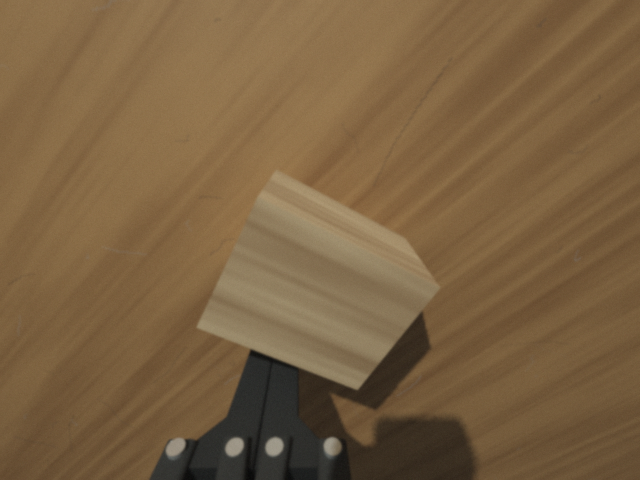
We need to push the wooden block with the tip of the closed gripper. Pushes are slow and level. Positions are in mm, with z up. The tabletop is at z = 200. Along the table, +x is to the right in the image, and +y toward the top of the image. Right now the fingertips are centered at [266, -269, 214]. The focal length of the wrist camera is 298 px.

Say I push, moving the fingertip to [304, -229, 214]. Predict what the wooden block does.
It slides, and turns counterclockwise by about 45° (seen from above).
